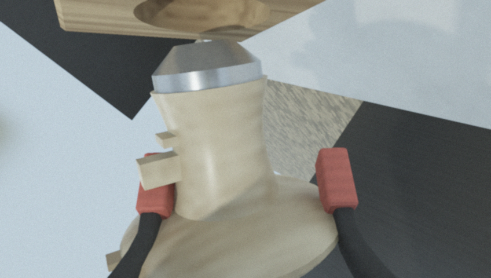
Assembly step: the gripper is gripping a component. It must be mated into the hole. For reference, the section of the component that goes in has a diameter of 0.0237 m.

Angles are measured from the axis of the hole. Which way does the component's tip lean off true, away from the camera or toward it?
Toward
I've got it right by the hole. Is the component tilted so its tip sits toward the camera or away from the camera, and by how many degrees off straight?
Tip toward the camera, 10°
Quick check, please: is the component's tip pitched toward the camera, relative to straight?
Yes
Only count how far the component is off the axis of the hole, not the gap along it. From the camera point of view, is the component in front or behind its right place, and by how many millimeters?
Behind, 4.9 mm
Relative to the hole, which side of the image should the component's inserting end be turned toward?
Right
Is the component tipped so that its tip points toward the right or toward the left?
Its tip points toward the left.
